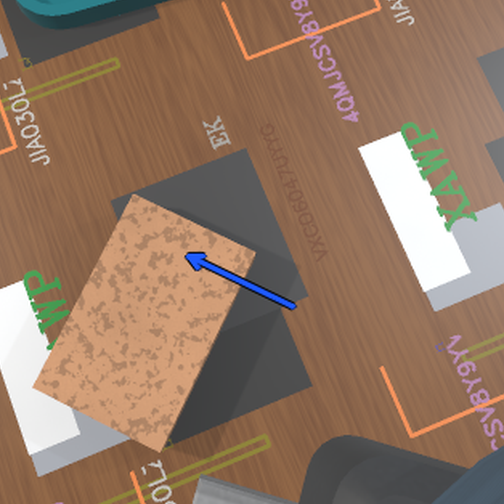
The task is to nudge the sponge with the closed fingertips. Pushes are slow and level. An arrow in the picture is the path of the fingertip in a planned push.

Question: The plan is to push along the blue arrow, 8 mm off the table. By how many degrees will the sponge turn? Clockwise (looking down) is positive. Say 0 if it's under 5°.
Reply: -31
